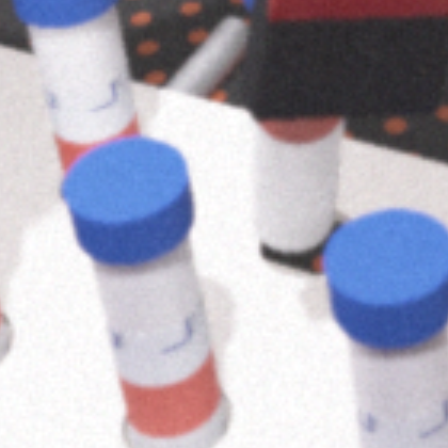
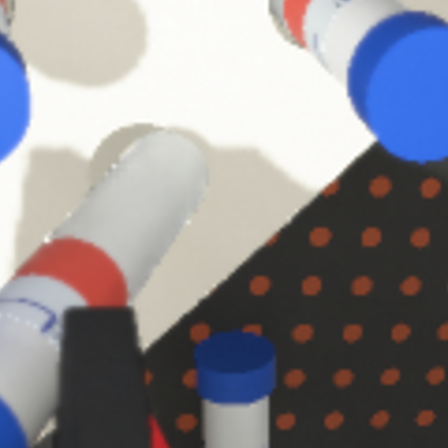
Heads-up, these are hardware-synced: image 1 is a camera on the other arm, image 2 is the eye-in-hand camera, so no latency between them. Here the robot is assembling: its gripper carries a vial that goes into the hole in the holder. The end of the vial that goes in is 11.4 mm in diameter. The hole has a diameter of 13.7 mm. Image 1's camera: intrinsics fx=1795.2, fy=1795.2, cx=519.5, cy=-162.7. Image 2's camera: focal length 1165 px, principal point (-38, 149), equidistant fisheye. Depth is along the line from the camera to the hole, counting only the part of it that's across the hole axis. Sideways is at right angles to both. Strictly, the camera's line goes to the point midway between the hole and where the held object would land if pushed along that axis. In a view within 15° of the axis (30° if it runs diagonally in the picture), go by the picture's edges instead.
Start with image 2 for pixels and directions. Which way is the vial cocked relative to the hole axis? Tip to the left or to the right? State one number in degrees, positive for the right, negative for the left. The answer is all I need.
24
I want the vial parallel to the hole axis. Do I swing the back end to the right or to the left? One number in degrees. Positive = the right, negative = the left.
24
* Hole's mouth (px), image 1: (308, 240)
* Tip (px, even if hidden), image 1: (292, 214)
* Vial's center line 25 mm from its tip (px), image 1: (296, 134)
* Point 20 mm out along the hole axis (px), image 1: (292, 126)
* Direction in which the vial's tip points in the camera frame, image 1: [-0.12, 0.57, 0.81]
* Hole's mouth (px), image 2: (139, 172)
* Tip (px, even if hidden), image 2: (168, 170)
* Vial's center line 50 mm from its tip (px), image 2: (15, 362)
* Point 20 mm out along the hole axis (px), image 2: (164, 237)
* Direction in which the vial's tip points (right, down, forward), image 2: [0.43, -0.34, 0.84]
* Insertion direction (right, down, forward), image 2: [0.00, -0.36, 0.93]
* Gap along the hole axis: 2 mm
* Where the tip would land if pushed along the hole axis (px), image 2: (165, 163)
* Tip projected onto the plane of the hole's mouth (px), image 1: (294, 227)
